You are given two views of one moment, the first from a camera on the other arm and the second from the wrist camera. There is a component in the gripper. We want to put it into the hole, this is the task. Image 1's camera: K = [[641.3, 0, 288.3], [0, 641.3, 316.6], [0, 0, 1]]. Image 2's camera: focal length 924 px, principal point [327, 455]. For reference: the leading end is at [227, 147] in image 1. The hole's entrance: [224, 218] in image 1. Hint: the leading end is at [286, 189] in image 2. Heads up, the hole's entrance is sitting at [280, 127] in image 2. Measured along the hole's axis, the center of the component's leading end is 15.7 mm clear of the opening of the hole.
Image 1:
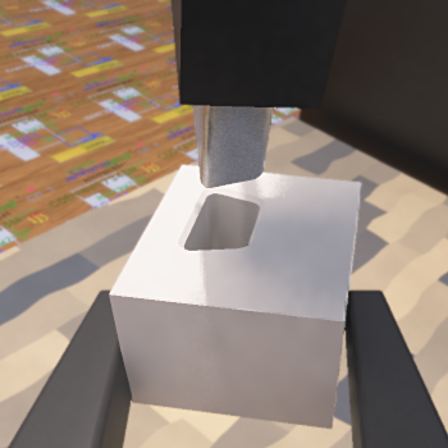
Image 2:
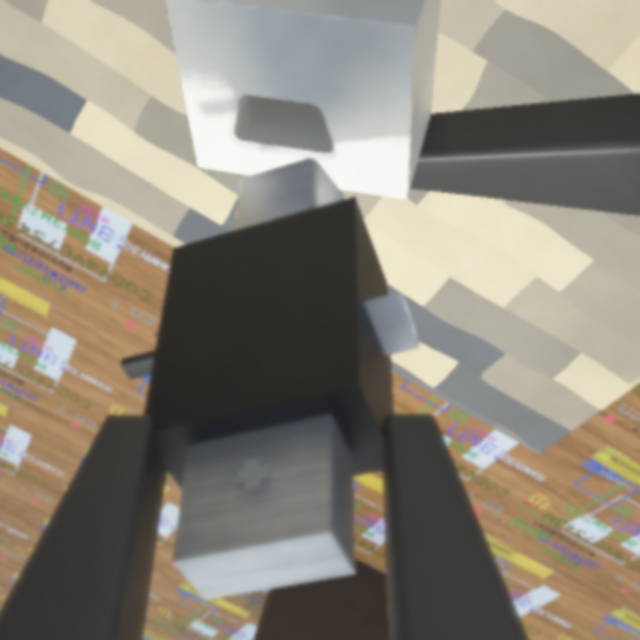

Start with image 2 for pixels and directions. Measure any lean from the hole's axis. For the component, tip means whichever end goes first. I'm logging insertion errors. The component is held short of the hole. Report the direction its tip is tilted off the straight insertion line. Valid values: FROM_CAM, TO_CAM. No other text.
FROM_CAM

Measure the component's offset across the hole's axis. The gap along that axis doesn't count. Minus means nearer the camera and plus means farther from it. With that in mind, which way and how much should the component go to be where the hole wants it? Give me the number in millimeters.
+4.0 mm

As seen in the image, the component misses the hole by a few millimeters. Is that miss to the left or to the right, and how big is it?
To the right, 4.3 mm

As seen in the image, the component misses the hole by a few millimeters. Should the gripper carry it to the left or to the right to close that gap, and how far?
To the left, 4.3 mm

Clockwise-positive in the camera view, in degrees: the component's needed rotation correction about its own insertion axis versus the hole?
18.2°

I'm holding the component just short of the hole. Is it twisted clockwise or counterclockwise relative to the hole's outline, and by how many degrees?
Counterclockwise, 18.2 degrees.

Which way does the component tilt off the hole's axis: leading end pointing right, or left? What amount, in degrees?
9.5° left

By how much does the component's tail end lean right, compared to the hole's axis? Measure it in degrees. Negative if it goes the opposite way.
+9.5

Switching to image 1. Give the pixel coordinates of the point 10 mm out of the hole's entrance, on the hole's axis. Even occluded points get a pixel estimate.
[222, 163]

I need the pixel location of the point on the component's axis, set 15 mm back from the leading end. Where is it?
[236, 54]

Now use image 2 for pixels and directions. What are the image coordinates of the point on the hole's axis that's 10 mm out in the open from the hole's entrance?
[263, 169]

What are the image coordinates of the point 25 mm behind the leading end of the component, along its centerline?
[280, 297]

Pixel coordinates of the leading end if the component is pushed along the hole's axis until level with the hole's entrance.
[311, 120]

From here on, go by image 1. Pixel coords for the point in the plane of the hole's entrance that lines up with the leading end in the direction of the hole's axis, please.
[231, 238]

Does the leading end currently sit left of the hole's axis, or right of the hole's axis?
Right

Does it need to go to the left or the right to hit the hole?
left

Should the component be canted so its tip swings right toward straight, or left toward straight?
Right

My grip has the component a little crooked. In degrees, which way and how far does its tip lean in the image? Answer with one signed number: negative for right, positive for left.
6.1°
